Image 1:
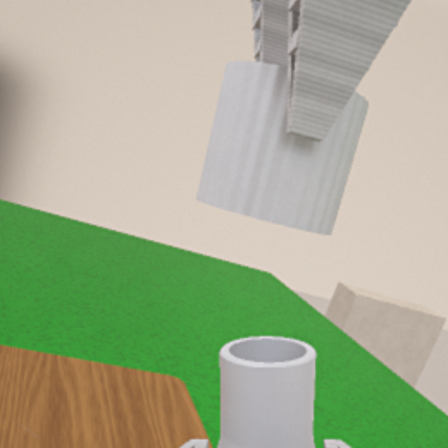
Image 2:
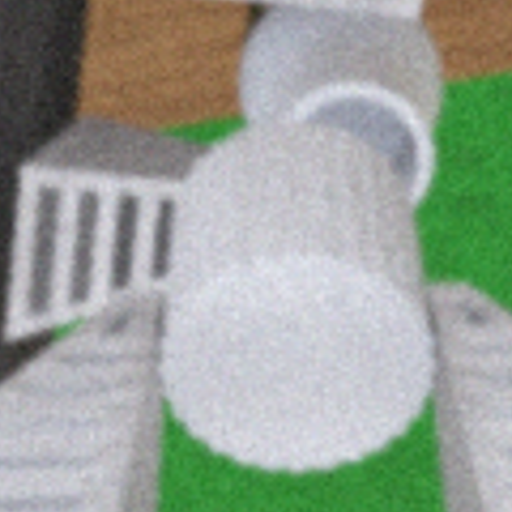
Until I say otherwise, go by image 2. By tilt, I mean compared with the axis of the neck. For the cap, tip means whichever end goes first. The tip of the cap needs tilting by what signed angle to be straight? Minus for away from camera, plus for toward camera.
-14°
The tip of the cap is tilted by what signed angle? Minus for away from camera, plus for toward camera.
+14°
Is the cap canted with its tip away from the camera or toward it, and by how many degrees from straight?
Tip toward the camera, 14°
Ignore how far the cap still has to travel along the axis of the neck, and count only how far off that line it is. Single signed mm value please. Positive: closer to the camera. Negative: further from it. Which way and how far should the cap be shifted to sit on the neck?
-2.7
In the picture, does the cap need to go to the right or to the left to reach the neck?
It needs to go to the right.
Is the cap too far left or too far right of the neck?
left
